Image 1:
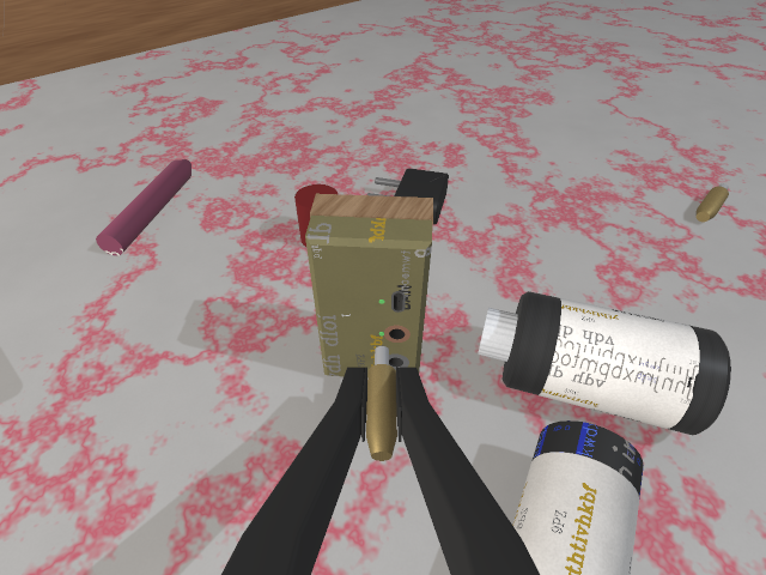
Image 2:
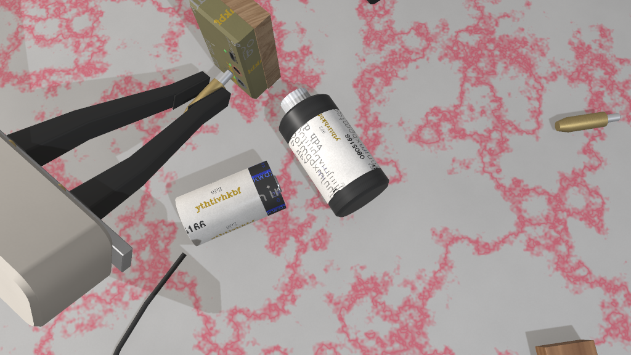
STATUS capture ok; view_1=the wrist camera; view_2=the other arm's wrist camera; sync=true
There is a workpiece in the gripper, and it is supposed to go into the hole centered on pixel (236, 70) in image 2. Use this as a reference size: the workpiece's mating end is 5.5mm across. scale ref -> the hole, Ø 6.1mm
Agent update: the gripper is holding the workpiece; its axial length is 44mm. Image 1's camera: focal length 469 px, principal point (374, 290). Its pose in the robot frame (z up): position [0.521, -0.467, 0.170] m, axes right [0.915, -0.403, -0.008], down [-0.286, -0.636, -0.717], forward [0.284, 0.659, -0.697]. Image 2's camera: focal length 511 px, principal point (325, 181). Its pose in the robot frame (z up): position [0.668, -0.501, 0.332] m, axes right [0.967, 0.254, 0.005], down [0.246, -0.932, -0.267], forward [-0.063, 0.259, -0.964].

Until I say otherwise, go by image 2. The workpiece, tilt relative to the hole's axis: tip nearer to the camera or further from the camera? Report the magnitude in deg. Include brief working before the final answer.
If it were straight, the workpiece would be seen about 78° from end-on
It's seen about 77° from end-on
Its rear end leans 78 - 77 = 1° nearer to the camera, so its tip points further from the camera
Final answer: further, 1°
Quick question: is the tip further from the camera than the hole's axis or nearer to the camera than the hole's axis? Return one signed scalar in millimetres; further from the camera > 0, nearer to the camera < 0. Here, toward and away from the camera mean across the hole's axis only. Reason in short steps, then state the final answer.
Image 2: tip at (231, 72), hole at (236, 70)
Image 1: tip at (382, 348), hole at (397, 334)
Let g be the gap along the axis, d the offset away from image 2's camera, and s the offset downward in image 2
s ≈ -1.8 mm
In image 2 it looks 3.6 mm out along the axis: 0.97 g + 0.23 d = 3.6
In image 1 it looks -5.5 mm across the axis (right is positive): -0.43 d + 0.9 s = -5.5
Solving: g = 1.6 mm, d = 9.0 mm
Final answer: 9.0
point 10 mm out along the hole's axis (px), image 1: (395, 354)
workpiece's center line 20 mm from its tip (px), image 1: (381, 392)
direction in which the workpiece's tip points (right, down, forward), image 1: [0.01, -0.71, 0.70]
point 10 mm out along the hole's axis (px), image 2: (225, 80)
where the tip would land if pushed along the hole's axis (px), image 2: (232, 70)
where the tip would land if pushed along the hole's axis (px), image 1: (382, 345)
